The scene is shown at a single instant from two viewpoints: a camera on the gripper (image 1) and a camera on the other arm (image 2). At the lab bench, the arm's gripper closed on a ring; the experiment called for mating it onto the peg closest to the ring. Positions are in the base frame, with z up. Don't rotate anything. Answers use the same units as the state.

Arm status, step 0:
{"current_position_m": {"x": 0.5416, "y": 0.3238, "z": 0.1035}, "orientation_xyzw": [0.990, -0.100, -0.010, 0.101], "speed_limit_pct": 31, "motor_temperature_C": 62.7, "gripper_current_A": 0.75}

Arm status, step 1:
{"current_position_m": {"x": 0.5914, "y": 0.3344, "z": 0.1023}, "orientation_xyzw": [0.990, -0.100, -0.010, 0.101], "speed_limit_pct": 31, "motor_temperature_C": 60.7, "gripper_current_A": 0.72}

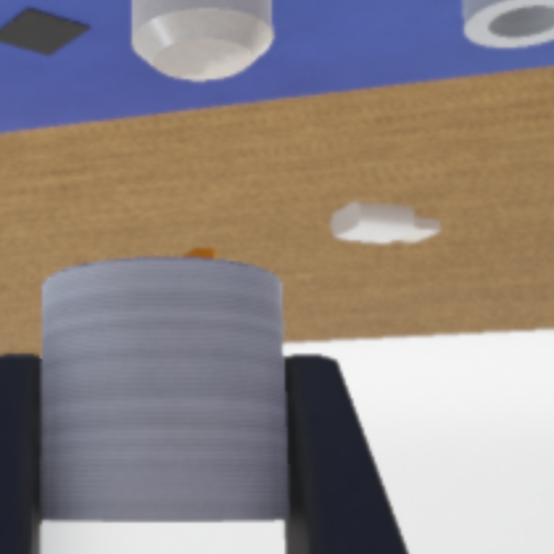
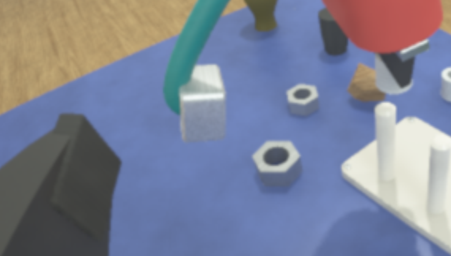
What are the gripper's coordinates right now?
{"x": 0.5914, "y": 0.3344, "z": 0.1023}
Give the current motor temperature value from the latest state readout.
60.7 C
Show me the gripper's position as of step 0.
{"x": 0.5416, "y": 0.3238, "z": 0.1035}
